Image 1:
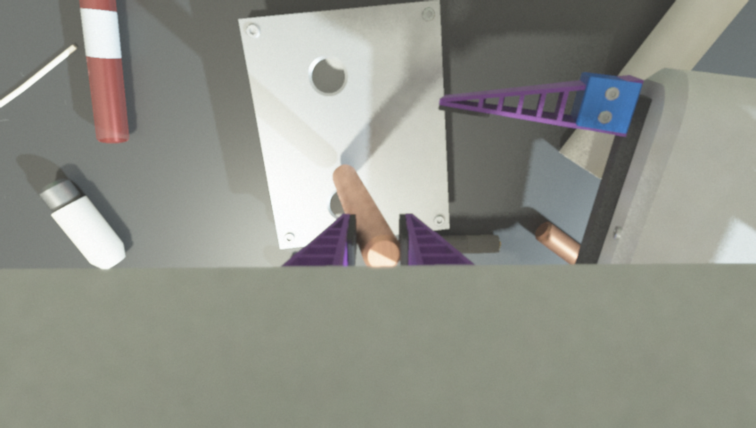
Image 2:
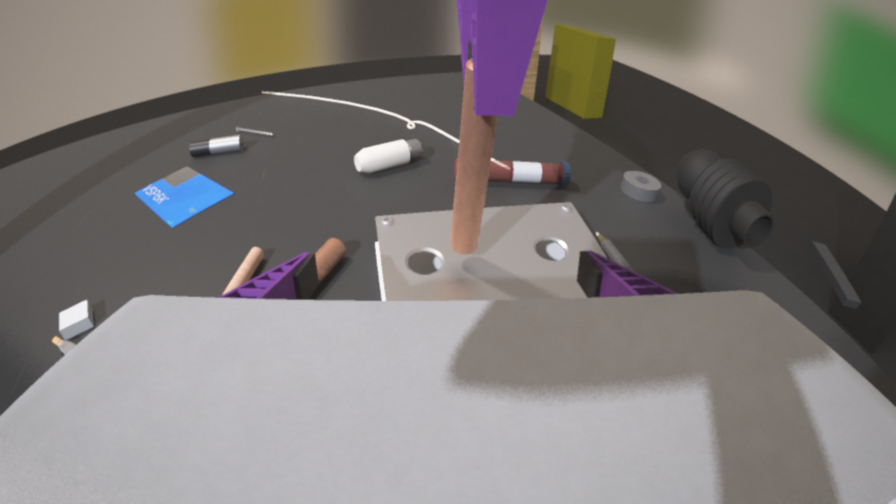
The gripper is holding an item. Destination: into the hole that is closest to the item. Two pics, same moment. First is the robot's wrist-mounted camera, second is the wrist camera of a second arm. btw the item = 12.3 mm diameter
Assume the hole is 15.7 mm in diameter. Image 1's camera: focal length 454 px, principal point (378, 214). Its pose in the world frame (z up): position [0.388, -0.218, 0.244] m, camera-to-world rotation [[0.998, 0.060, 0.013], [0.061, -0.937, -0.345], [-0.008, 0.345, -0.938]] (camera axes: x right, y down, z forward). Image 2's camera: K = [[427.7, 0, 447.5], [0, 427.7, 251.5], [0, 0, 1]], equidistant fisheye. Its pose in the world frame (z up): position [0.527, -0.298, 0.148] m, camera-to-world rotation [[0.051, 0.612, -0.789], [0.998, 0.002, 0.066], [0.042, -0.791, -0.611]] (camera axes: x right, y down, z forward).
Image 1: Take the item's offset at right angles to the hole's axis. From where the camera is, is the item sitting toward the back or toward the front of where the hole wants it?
front
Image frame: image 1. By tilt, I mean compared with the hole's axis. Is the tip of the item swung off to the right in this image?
No.
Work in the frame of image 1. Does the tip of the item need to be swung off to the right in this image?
Yes.
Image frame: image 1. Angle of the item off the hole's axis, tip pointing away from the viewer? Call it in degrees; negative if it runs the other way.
-1
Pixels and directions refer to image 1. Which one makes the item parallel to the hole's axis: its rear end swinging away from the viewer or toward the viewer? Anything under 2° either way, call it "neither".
neither
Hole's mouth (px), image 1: (344, 204)
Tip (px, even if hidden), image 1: (344, 176)
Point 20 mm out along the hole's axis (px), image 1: (345, 218)
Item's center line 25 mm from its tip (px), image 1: (352, 191)
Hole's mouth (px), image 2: (424, 260)
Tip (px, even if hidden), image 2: (463, 246)
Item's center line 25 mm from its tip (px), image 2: (468, 206)
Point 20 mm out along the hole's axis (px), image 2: (425, 227)
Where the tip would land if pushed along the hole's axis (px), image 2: (462, 260)
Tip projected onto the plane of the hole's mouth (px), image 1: (344, 171)
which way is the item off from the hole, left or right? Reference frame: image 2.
right
